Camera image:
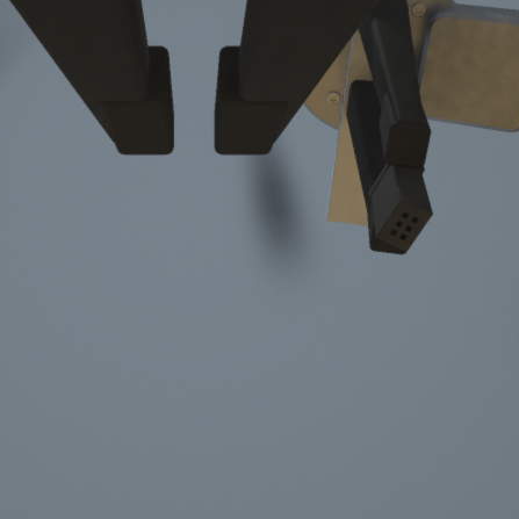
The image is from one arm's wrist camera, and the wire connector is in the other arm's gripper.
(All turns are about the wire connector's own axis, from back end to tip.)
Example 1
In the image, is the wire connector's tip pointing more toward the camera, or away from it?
Toward
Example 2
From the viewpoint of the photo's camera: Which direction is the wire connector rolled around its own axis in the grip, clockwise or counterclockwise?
Clockwise
